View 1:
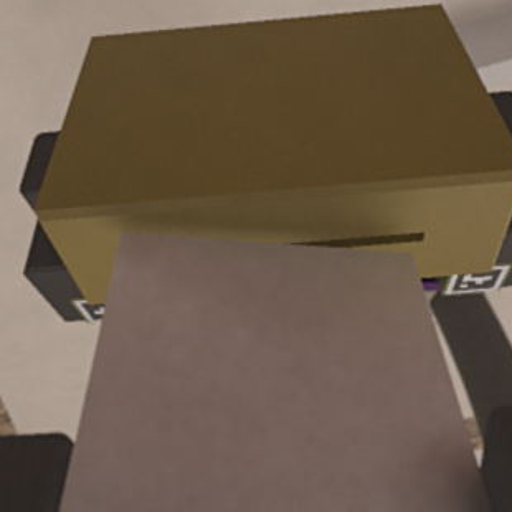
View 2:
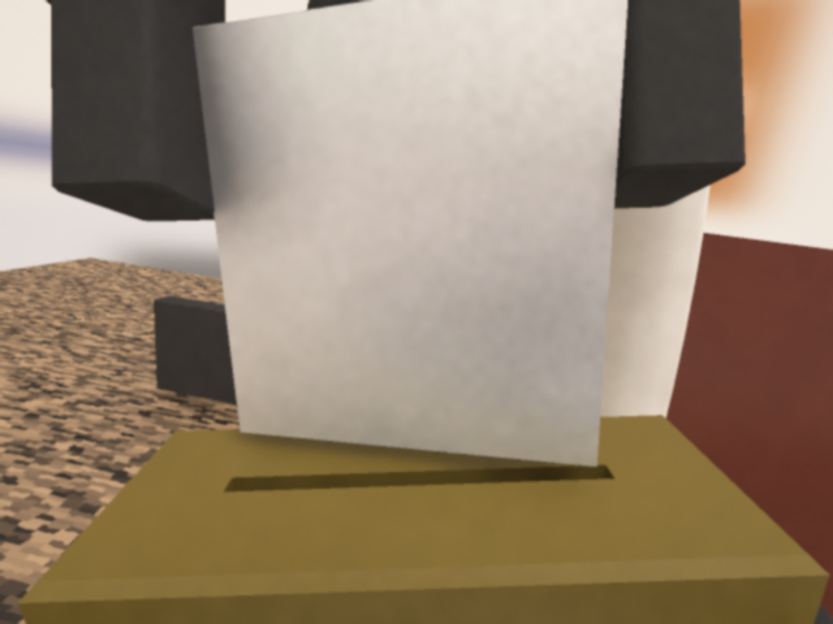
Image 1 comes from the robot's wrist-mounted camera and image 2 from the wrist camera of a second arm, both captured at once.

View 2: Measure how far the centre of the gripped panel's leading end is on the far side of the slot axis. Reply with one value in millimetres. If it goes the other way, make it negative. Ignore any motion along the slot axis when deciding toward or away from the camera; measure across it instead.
4.6
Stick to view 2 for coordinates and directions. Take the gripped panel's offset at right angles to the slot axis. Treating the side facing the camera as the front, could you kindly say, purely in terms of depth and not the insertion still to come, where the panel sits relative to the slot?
Behind it
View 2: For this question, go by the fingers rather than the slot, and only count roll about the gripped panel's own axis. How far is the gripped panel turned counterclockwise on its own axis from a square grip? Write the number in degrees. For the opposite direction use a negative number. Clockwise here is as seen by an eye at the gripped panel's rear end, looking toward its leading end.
-11
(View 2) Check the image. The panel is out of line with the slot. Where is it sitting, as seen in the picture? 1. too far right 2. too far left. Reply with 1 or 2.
2
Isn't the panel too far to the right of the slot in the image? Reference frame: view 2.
No
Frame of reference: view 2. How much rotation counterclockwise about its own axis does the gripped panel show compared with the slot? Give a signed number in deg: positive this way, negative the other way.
-14
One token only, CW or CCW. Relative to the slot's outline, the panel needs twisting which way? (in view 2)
CCW
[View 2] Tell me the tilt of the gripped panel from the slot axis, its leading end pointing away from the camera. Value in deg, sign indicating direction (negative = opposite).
-5
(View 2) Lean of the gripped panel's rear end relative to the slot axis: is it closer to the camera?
No
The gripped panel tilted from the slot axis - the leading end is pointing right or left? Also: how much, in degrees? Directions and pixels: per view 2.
0°
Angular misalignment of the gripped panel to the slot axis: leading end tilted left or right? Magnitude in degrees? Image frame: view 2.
0°
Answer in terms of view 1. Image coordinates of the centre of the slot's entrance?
(282, 248)
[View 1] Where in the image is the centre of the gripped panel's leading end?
(270, 246)
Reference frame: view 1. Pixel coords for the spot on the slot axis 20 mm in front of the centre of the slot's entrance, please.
(290, 350)
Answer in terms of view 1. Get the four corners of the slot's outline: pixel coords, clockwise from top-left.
(141, 255), (424, 232), (423, 241), (144, 264)
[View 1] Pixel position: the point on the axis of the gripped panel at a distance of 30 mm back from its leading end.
(279, 414)
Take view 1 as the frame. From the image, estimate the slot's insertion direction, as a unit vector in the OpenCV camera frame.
[-0.04, -0.67, 0.74]
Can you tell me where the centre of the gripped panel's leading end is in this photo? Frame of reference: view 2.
(403, 444)
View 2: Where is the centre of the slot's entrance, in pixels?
(419, 478)
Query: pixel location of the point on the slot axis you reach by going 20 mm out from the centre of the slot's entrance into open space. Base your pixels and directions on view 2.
(414, 347)
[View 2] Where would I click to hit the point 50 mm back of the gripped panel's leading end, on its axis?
(390, 83)
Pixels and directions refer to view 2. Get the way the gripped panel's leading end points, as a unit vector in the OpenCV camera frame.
[0.03, 0.98, 0.21]
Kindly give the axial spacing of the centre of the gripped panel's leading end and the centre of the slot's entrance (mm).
2.5 mm
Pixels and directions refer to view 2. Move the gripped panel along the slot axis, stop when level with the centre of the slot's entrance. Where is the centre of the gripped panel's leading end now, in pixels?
(404, 458)
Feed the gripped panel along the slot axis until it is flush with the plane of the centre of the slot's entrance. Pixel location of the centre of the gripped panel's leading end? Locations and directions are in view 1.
(269, 235)
